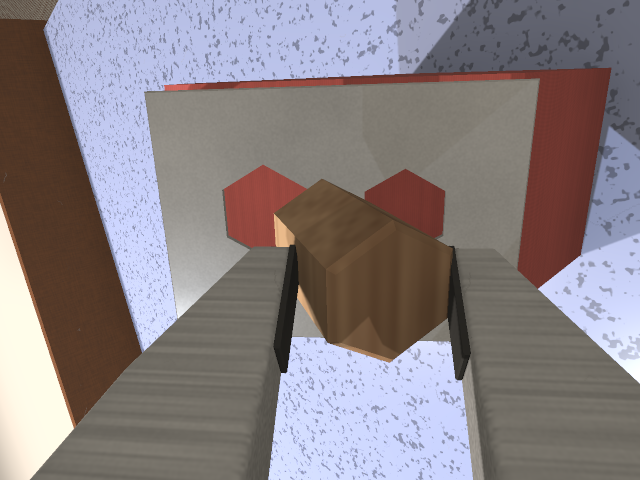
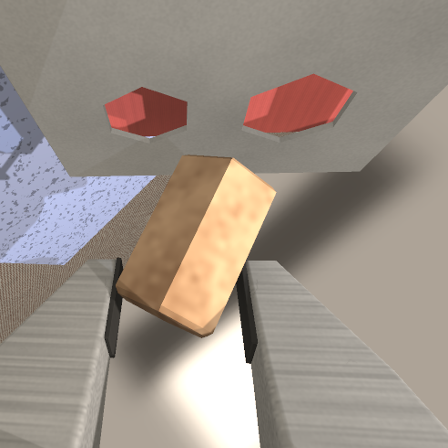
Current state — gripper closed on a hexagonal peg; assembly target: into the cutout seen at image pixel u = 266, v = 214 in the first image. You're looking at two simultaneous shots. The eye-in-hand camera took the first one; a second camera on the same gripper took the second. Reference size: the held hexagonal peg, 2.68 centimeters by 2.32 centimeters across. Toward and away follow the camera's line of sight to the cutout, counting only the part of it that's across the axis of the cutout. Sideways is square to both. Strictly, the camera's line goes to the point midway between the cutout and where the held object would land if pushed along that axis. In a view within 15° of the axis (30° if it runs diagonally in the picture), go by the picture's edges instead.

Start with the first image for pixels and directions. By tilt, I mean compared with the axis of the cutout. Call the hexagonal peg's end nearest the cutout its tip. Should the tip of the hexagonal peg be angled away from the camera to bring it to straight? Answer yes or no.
no
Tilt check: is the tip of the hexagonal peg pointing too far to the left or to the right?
left
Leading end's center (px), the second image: (226, 181)
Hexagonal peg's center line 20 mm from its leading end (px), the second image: (192, 252)
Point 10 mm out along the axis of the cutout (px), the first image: (258, 225)
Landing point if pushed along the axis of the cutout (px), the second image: (224, 117)
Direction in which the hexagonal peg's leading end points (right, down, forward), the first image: [-0.31, -0.31, 0.90]
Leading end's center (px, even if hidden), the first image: (321, 233)
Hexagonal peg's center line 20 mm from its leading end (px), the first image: (354, 262)
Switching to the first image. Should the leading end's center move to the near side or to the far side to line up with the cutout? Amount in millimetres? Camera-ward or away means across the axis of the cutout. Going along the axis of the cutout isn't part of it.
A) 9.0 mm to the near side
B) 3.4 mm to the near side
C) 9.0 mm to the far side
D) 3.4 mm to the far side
C
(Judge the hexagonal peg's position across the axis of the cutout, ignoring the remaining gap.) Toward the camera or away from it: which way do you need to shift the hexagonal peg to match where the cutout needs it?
Away
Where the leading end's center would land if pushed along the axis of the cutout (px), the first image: (328, 211)
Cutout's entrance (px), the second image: (294, 113)
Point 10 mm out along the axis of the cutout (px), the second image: (297, 148)
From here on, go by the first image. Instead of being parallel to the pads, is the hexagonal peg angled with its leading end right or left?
Left
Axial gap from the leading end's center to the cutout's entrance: 18.3 mm
